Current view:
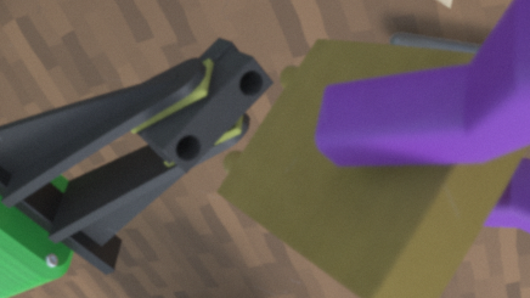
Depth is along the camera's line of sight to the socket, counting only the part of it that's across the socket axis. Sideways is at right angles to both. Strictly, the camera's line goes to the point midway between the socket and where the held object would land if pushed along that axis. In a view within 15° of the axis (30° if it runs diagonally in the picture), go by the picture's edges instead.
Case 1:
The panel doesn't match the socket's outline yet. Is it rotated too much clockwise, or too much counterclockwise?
It's rotated too much counterclockwise.
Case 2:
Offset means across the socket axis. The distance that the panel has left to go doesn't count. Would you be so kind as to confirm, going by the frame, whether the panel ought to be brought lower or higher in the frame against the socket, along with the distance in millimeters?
Lower, 4.5 mm
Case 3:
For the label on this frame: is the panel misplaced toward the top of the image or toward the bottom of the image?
Top
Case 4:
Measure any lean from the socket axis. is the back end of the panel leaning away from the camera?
no
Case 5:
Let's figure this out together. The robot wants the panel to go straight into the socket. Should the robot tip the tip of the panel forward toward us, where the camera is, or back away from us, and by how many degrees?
Forward toward us, 6 degrees.
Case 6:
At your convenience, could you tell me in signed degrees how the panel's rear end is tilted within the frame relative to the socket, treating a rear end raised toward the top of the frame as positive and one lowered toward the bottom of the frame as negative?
+4°
